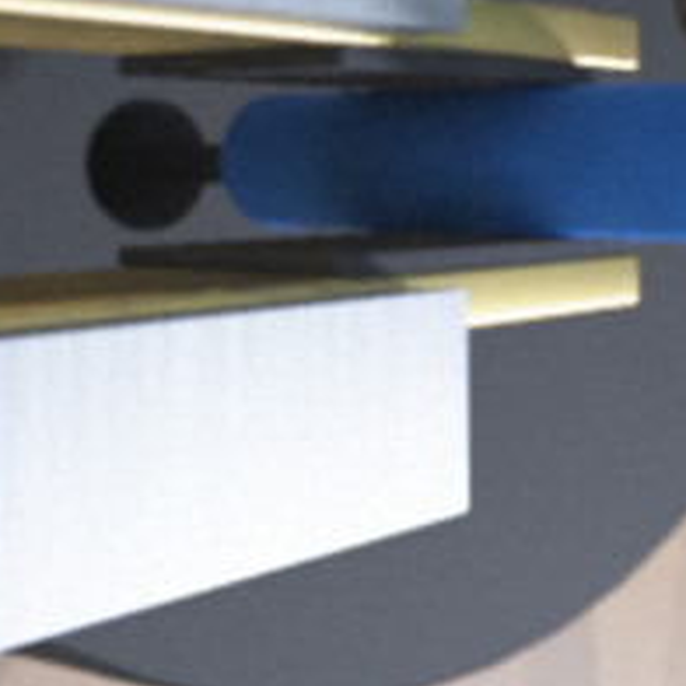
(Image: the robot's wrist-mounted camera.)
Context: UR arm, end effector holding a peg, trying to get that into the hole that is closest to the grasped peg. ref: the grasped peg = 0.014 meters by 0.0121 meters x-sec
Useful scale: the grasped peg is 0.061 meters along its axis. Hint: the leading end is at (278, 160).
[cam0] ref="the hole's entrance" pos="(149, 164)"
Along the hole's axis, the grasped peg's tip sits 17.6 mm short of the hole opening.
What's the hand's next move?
It's lined up and straight, so guide it straight in.
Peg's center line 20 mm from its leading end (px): (445, 160)
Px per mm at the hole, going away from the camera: 9.6
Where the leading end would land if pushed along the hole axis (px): (149, 160)
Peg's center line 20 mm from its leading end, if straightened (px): (445, 160)
